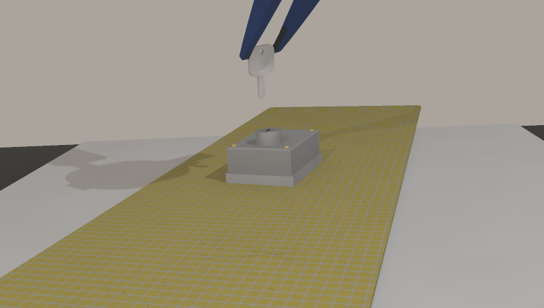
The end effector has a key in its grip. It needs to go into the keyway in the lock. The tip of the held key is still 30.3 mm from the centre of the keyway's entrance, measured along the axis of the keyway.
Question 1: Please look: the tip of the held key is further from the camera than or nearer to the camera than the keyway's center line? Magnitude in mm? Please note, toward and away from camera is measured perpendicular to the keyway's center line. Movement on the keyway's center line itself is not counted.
Unclear from this view: probably between 5.0 mm nearer and 15.0 mm further. I'd look again from closer, or from another side.
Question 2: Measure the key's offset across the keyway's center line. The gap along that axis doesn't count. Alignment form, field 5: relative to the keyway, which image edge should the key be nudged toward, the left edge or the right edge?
Right edge
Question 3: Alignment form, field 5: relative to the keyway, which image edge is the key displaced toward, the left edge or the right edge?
Left edge
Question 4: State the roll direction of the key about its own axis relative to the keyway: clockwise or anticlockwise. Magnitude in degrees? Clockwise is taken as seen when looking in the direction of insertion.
Unclear from this view: probably between 42° clockwise and 8° anticlockwise. I'd look again from closer, or from another side.
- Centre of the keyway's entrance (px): [268, 130]
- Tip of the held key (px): [262, 98]
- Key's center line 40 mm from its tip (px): [261, 56]
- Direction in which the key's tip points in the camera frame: [0.03, 0.91, 0.41]
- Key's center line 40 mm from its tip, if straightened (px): [259, 54]
